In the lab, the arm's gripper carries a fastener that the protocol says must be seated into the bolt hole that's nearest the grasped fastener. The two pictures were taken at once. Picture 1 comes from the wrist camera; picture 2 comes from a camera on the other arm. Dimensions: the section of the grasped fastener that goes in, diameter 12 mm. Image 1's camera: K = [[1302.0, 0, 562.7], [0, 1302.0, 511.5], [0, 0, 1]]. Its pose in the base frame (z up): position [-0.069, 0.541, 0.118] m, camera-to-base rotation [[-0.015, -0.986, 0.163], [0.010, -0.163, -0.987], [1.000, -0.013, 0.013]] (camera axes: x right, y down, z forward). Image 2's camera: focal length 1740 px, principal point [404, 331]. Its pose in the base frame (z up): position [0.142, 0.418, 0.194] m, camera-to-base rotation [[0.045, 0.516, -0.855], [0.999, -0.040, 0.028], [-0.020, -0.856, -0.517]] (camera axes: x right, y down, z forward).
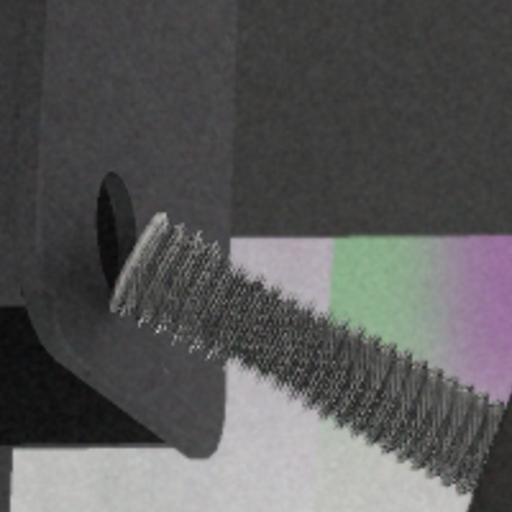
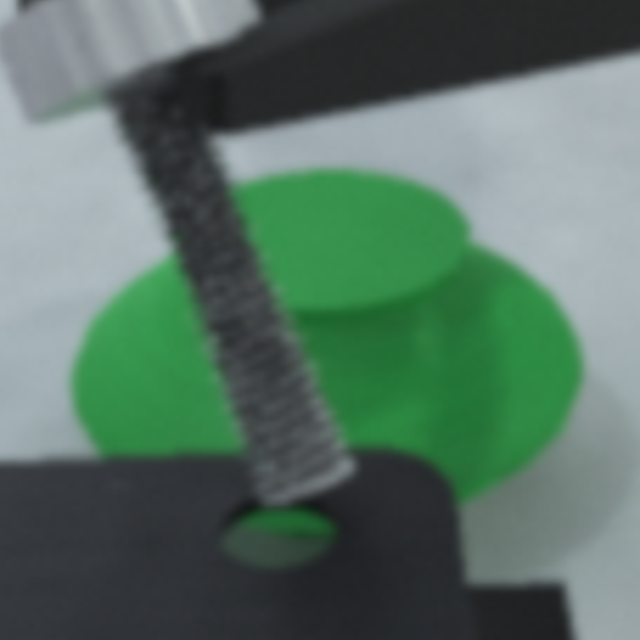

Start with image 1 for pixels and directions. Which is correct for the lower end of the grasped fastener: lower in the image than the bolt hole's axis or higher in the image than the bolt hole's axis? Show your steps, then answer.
Tip at [133, 259], bolt hole at [117, 236]
Gap along the axis ≈ 3.0 mm
Pushed straight in, it lands at [104, 260]
Its miss has a component of 23.8 px down in the image
Scale that way ≈ 9.73 px/mm
Offset = 23.8 / 9.73 = 2.4 mm
Final answer: Lower
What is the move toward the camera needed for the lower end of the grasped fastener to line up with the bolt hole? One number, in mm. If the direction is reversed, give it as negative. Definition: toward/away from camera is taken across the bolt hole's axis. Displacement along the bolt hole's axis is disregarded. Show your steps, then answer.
Image 1: tip at [133, 259], bolt hole at [117, 236]
Image 2: tip at [309, 485], bolt hole at [278, 529]
Let g be the gap along the axis, d the offset away from image 1's camera, and s the offset downward in image 1
s ≈ 2.4 mm
In image 1 it looks 1.4 mm out along the axis: 0.95 g + 0.3 d = 1.4
In image 2 it looks 3.9 mm across the axis (right is positive): -0.95 d - 0.3 s = 3.9
Solving: g = 3.0 mm, d = -4.9 mm
Final answer: -4.9
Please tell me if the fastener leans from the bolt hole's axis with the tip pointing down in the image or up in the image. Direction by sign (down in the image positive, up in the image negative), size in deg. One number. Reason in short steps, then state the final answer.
Tip at [133, 259]
30 mm back along its center line: [389, 398]
If it were straight, that would be at [423, 256]
The difference has a component of 144.4 px down in the image
At about 9.44 px/mm, that's 144.4 / 9.44 = 15.3 mm
Its rear end leans asin(15.3 / 30) = 31° that way, so its tip points up in the image
Final answer: -31
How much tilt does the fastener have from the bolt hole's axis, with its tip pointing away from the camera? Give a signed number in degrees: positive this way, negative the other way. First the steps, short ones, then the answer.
If it were straight, the fastener would be seen about 73° from end-on
It's seen about 84° from end-on
Its rear end leans 84 - 73 = 11° away from the camera, so its tip points toward the camera
Final answer: -11
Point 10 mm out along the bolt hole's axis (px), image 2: [273, 457]
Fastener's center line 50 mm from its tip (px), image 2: [146, 77]
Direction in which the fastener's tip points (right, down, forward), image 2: [0.36, 0.93, 0.09]
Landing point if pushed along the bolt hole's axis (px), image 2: [310, 506]
